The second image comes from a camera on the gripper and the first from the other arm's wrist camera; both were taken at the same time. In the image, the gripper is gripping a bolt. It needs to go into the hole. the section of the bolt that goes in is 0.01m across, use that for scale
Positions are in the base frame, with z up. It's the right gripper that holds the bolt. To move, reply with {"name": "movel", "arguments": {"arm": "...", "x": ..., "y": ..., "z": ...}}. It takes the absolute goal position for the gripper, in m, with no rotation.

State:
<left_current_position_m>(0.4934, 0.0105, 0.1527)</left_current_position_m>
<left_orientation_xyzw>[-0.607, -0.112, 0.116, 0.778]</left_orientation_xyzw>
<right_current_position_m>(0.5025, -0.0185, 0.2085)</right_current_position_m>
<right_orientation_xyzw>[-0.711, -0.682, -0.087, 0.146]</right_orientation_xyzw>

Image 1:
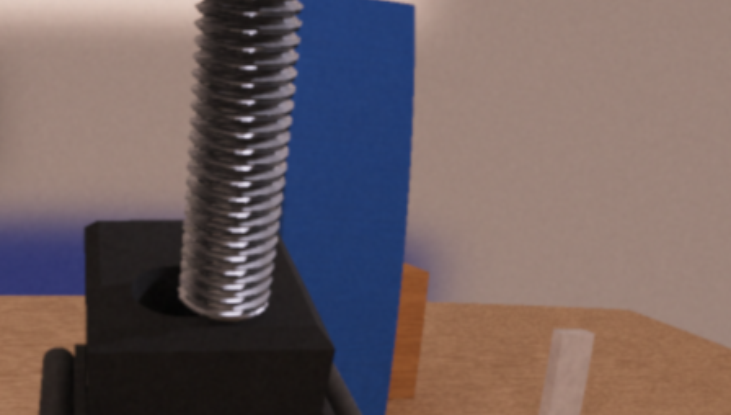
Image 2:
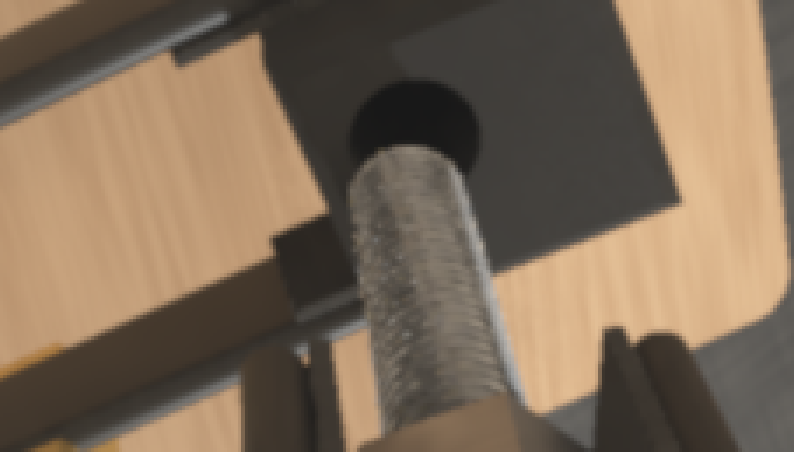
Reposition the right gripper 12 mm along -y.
{"name": "movel", "arguments": {"arm": "right", "x": 0.5025, "y": -0.0305, "z": 0.2085}}
